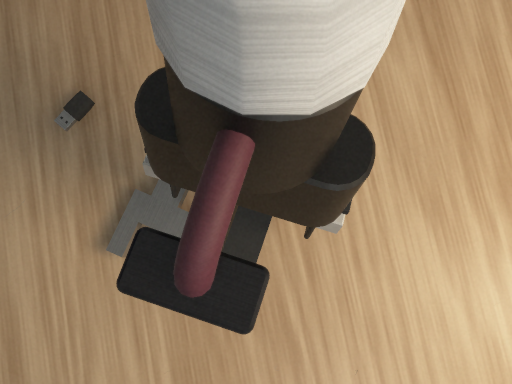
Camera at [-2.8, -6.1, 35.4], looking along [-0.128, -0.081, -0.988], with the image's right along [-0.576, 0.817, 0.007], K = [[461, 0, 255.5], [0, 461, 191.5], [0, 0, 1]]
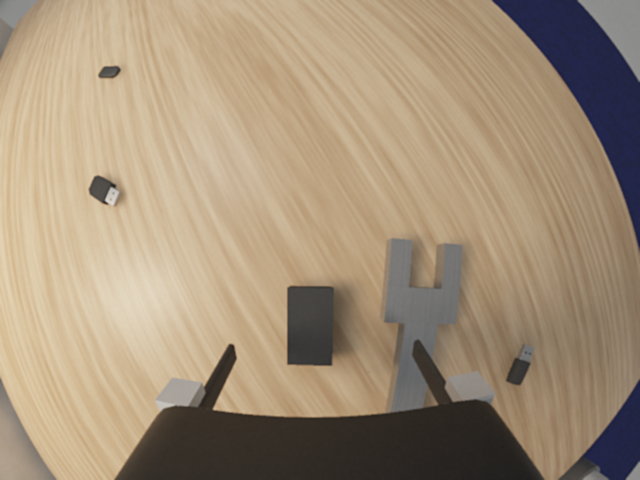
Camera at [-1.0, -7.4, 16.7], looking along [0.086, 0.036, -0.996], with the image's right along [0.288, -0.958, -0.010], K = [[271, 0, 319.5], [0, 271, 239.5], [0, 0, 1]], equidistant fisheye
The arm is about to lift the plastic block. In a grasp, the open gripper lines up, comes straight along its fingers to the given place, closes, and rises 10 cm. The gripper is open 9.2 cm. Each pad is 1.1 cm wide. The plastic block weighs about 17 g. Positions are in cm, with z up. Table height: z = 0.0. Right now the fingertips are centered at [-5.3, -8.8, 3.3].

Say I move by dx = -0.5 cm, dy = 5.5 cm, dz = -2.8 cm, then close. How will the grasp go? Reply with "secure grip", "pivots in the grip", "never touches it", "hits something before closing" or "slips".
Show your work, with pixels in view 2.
Open fingertips: [174, 314] and [310, 320]
Their height above the table: 0.5 cm
Way in: a finger hits the plastic block at [313, 336].
Answer: hits something before closing
